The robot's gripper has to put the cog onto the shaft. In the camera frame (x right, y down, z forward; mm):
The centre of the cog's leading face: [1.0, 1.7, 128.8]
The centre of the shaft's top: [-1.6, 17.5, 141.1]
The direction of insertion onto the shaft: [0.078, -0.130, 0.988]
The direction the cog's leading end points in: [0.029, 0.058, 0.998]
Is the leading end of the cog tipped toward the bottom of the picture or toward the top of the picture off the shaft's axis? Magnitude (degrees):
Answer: 11° down
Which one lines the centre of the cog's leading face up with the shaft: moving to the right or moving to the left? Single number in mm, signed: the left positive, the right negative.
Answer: +3.4
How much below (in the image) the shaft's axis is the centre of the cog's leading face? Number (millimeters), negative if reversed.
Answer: -17.3
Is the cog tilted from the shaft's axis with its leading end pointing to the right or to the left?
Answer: left
